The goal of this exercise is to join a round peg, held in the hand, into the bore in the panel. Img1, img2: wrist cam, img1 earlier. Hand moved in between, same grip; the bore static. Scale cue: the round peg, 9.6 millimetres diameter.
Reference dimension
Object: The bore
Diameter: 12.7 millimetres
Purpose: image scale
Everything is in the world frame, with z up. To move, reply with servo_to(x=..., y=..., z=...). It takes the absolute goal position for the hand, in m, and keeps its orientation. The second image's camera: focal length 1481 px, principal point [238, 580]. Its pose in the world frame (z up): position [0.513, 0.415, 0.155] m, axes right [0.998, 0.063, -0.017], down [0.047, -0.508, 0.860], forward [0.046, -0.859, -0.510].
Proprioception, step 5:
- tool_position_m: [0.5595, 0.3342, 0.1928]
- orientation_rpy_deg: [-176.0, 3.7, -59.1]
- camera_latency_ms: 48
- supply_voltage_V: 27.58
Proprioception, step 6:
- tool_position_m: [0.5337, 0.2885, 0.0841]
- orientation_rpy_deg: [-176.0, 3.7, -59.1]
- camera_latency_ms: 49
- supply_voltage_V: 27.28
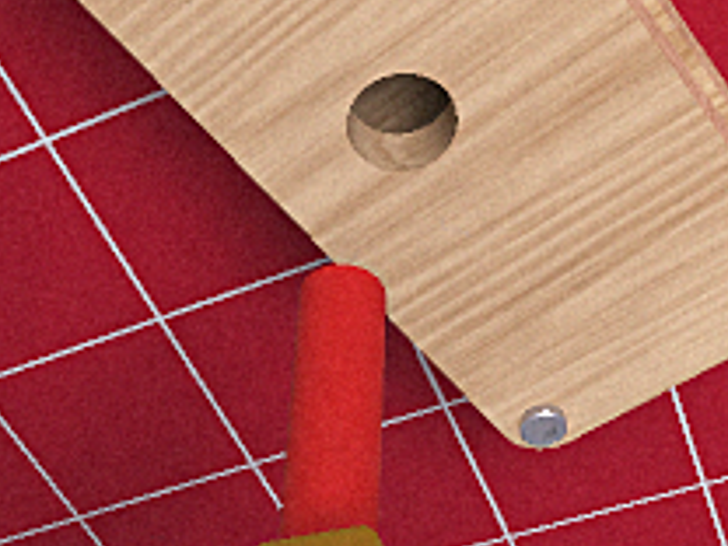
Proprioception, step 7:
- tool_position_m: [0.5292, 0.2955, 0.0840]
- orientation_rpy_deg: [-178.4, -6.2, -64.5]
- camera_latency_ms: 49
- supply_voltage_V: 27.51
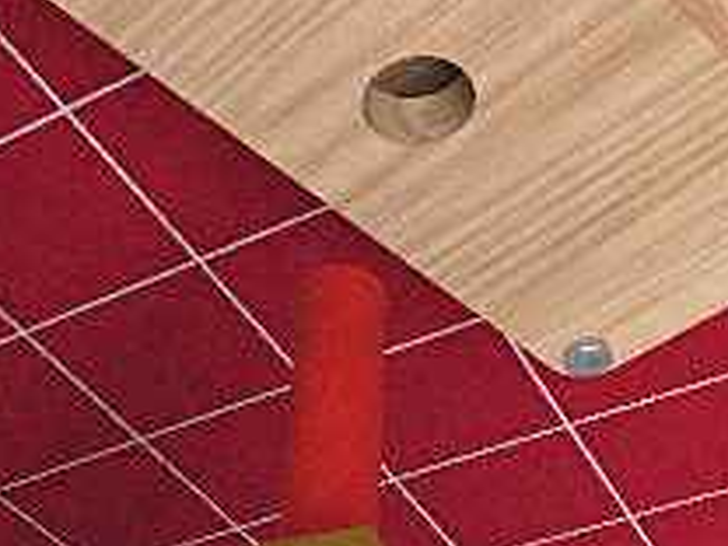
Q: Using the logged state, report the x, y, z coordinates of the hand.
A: [0.5292, 0.2955, 0.0840]
